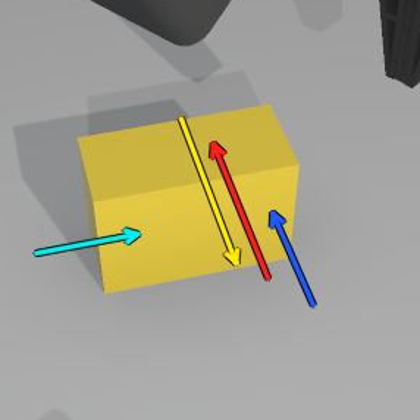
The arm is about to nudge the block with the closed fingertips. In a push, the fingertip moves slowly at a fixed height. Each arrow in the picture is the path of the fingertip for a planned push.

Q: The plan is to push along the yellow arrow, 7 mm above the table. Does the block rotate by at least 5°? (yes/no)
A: yes
